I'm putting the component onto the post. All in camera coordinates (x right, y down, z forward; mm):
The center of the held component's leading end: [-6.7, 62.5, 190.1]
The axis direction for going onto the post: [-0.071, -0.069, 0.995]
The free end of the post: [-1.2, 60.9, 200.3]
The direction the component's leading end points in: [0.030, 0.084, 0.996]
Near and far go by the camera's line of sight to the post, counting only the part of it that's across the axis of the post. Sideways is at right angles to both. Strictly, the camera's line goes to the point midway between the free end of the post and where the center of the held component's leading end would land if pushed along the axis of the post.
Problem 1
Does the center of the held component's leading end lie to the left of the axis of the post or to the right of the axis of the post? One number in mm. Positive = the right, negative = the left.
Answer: -6.3
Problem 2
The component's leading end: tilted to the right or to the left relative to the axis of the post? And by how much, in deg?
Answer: right, 4.6°
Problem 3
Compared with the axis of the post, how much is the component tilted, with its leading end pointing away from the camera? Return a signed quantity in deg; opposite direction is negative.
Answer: 9.5
